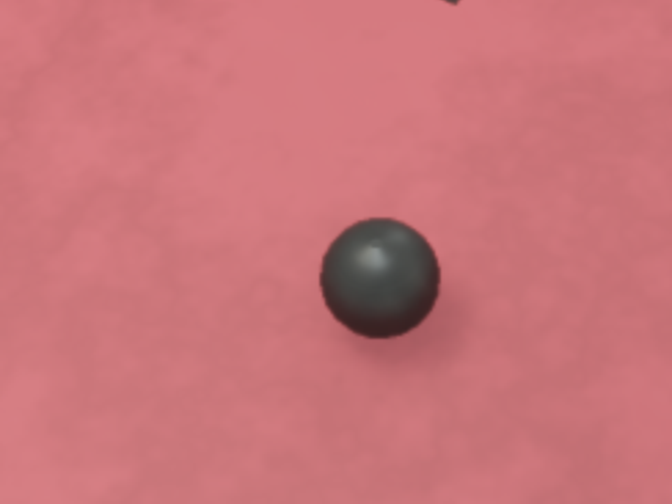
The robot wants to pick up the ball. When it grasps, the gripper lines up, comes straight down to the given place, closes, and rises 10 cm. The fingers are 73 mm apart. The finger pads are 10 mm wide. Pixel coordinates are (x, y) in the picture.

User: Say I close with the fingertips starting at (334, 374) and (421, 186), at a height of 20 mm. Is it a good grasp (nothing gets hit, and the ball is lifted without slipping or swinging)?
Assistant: Yes.
